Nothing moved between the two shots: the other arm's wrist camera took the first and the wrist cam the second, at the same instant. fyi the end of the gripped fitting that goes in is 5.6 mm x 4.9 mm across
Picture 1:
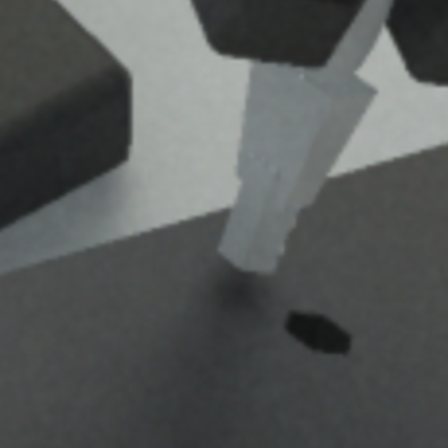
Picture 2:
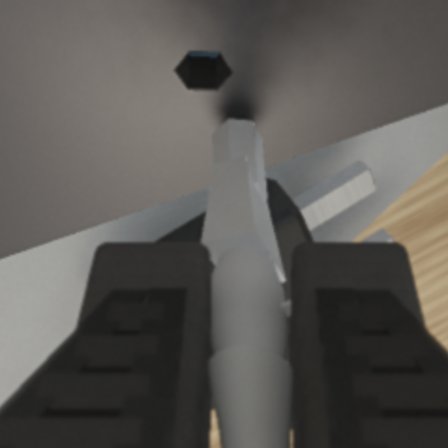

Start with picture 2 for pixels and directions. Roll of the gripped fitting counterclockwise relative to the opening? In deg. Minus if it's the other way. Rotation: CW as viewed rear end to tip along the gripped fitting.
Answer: -5

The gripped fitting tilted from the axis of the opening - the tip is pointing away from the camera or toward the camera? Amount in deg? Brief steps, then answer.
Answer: Tip at (237,134)
30 mm back along its center line: (251,375)
If it were straight, that would be at (241,375)
The difference has a component of 0.5 px away from the camera
At about 5.98 px/mm, that's 0.5 / 5.98 = 0.1 mm
Its rear end leans asin(0.1 / 30) = 0° that way
Final answer: 0 degrees

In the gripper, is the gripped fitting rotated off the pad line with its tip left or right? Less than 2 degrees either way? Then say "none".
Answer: left

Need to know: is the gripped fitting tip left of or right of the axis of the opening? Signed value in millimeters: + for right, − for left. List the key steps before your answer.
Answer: Tip at (237,134), opening at (203,71)
Gap along the axis ≈ 1.7 mm
Pushed straight in, it lands at (236,124)
Its miss has a component of 33.3 px right
Scale that way ≈ 9.14 px/mm
Offset = 33.3 / 9.14 = 3.6 mm
Final answer: 3.6

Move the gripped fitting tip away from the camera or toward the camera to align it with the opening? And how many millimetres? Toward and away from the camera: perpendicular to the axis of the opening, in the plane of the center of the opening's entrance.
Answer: toward, 7.8 mm

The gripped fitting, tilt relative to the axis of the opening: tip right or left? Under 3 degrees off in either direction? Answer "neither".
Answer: neither

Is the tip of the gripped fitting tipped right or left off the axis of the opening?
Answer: left

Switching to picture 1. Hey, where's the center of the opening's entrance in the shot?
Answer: (318,332)

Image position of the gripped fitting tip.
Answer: (249,256)

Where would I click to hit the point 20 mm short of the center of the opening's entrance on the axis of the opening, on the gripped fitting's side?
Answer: (405,117)

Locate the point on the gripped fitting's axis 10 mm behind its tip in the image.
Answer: (286,151)

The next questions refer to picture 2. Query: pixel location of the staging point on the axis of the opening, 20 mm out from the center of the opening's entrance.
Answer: (200,215)

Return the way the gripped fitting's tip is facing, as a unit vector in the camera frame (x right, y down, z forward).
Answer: [-0.05, -0.71, 0.70]

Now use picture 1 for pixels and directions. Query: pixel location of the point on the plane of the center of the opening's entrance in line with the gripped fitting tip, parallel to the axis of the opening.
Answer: (242,273)

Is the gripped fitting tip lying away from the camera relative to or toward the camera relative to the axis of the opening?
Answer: away

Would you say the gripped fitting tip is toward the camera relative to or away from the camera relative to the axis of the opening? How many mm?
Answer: away, 4.4 mm
